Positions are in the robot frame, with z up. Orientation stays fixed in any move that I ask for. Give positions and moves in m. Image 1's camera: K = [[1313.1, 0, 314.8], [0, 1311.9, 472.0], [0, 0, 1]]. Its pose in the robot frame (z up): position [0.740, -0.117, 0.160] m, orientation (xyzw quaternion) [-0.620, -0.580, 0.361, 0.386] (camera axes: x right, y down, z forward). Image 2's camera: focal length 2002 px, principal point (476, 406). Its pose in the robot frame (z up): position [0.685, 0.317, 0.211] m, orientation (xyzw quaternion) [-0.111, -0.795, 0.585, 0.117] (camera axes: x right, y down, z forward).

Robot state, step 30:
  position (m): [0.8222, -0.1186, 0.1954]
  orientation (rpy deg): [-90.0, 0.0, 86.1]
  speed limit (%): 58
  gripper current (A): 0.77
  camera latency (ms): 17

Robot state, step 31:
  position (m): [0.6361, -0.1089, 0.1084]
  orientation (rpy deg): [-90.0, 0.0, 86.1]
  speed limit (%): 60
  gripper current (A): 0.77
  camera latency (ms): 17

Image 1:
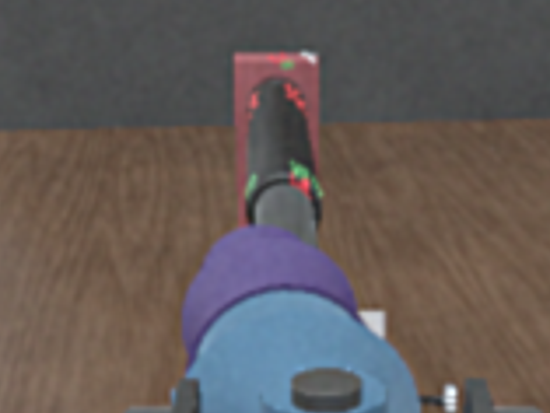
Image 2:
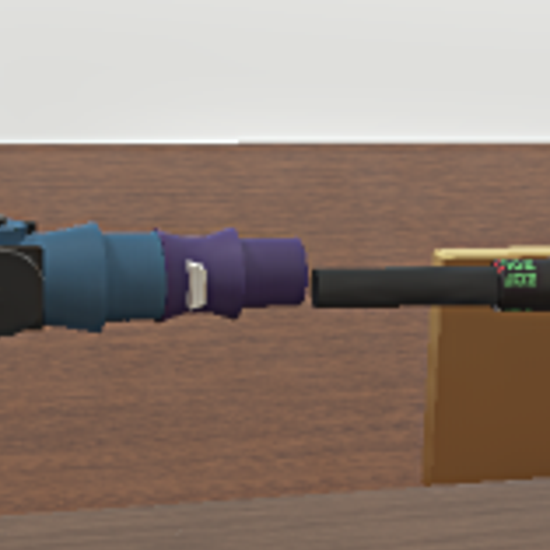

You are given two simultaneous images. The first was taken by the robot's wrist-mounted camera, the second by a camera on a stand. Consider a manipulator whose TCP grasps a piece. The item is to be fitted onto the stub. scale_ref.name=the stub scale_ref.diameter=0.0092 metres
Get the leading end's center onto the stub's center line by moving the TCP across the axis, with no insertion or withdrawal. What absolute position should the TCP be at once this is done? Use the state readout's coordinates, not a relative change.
[0.6362, -0.1050, 0.1055]
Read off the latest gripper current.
0.77 A
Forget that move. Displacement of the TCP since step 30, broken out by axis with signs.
[-0.1861, 0.0097, -0.0870]
